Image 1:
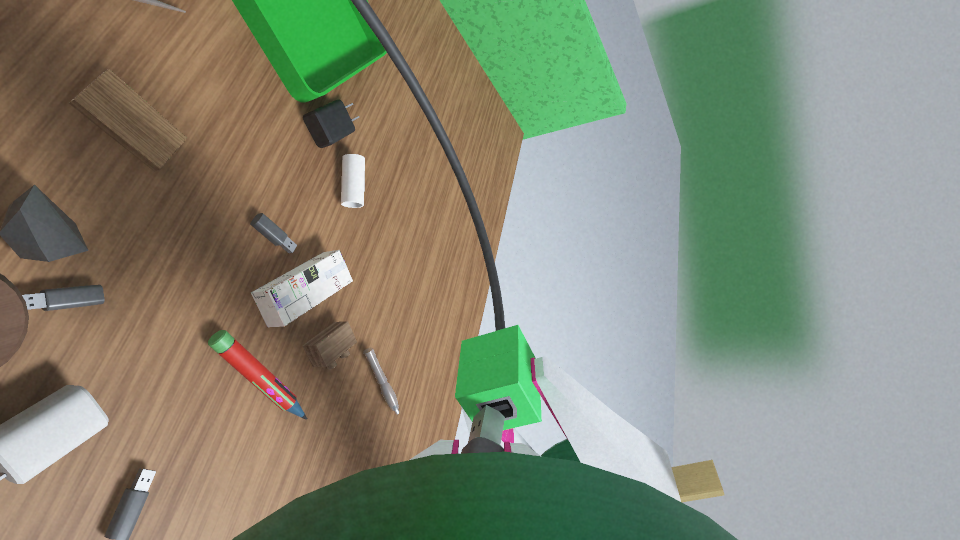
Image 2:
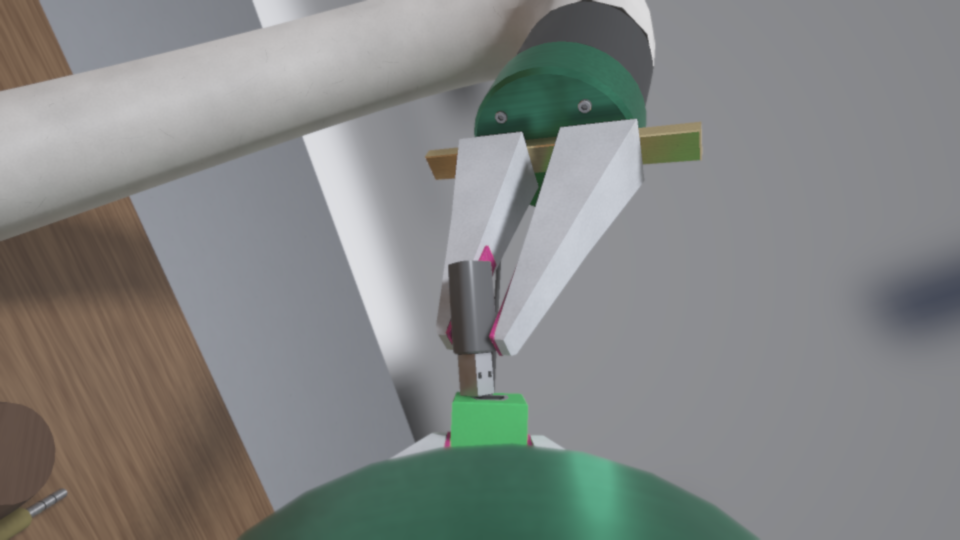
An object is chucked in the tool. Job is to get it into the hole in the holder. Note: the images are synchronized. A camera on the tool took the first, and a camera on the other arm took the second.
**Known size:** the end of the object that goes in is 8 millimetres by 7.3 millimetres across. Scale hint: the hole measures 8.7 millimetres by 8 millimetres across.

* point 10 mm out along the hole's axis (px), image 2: (490, 362)
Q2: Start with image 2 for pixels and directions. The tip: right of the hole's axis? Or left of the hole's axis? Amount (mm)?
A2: left, 3.1 mm
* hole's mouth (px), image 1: (498, 410)
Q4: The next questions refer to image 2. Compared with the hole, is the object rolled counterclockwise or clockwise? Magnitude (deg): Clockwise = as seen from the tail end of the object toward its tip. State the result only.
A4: counterclockwise, 36°
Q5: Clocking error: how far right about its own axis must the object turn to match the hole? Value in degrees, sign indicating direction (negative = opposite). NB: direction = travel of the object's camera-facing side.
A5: -36
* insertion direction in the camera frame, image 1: [0.05, -0.59, 0.80]
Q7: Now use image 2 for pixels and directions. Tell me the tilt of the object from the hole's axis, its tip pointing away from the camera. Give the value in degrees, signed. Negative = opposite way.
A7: -2
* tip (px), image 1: (490, 415)
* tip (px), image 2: (478, 394)
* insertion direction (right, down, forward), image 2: [-0.03, 0.99, -0.10]
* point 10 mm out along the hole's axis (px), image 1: (497, 438)
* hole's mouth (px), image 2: (489, 397)
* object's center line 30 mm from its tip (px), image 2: (471, 291)
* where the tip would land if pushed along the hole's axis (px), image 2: (478, 397)
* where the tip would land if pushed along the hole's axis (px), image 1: (490, 413)
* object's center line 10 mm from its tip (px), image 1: (484, 444)
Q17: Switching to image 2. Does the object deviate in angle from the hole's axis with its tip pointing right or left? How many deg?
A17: right, 6°
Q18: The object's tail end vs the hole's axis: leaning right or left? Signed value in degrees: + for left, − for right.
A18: 6
